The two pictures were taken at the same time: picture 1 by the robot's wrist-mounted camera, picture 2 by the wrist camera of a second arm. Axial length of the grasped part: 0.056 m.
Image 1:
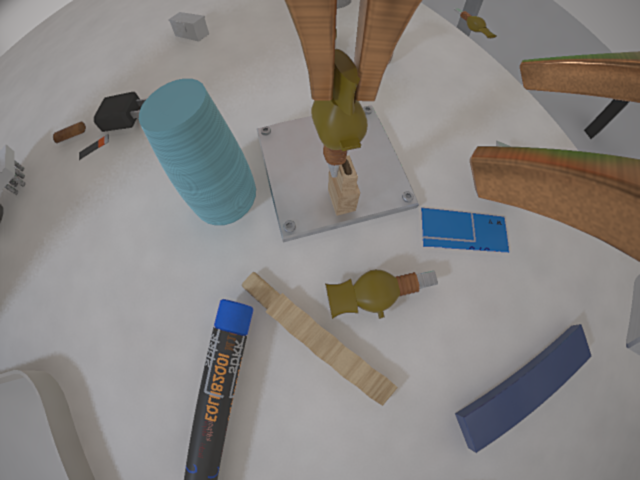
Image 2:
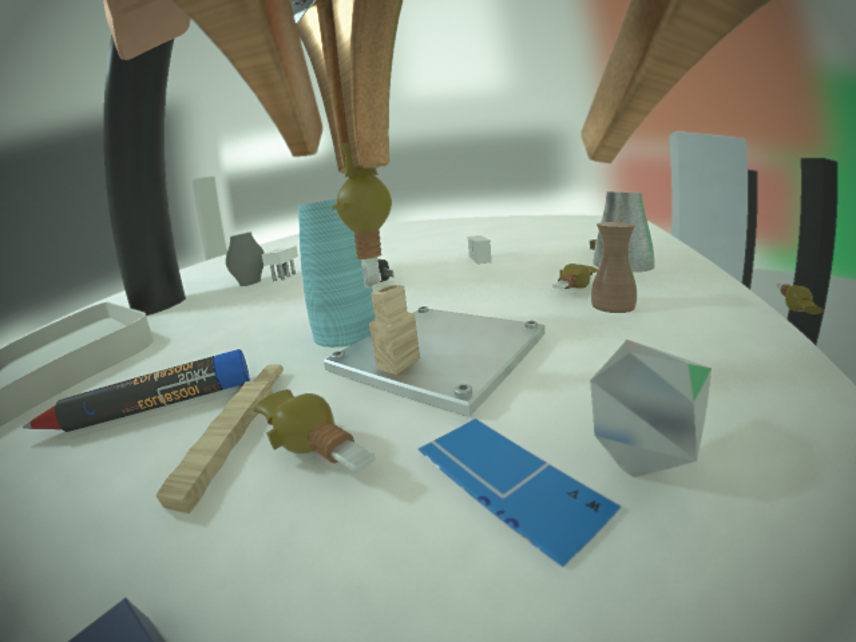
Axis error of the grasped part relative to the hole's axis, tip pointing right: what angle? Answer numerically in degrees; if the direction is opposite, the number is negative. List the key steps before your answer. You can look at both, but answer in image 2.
Tip at (372, 284)
30 mm back along its center line: (364, 209)
If it were straight, that would be at (361, 210)
The difference has a component of 2.9 px right
At about 2.59 px/mm, that's 2.9 / 2.59 = 1.1 mm
Its back end leans asin(1.1 / 30) = 2° that way, so its tip points left
=> -2

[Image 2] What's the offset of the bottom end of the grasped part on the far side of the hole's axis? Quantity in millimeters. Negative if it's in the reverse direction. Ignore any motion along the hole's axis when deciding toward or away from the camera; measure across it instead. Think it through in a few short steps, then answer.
Image 2: tip at (372, 284), hole at (387, 288)
Image 1: tip at (332, 170), hole at (346, 166)
Let g be the gap along the axis, d the offset away from image 2's camera, and s the offset to the right in image 2
s ≈ -5.9 mm
In image 2 it looks 2.7 mm out along the axis: 0.97 g + 0.25 d + 0.01 s = 2.7
In image 1 it looks -5.7 mm across the axis (right is positive): -0.94 d + 0.35 s = -5.7
Solving: g = 1.8 mm, d = 3.9 mm
=> 3.9

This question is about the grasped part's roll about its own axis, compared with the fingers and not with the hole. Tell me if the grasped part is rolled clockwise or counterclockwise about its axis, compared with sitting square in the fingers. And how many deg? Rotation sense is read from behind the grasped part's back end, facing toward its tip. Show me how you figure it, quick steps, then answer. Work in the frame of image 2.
Across its tip, its midline runs from (365, 286) to (378, 281)
Square in the fingers, that would run from (363, 286) to (380, 282)
So it's rolled about 16° counterclockwise
=> counterclockwise, 16°

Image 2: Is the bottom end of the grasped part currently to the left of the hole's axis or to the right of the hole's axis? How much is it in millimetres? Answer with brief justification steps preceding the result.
Tip at (372, 284), hole at (387, 288)
Gap along the axis ≈ 1.8 mm
Pushed straight in, it lands at (373, 288)
Its miss has a component of 14.6 px left
Scale that way ≈ 2.5 px/mm
Offset = 14.6 / 2.5 = 5.8 mm
=> left, 5.8 mm

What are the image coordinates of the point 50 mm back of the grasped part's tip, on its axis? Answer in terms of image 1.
(343, 80)

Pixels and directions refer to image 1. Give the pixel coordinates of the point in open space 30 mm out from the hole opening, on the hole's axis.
(352, 122)

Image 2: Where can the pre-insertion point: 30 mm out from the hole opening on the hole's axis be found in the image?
(377, 213)

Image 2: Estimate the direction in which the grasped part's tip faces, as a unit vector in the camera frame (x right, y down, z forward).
[0.06, 0.93, 0.36]

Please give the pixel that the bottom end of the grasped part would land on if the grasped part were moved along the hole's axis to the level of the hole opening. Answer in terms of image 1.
(332, 172)
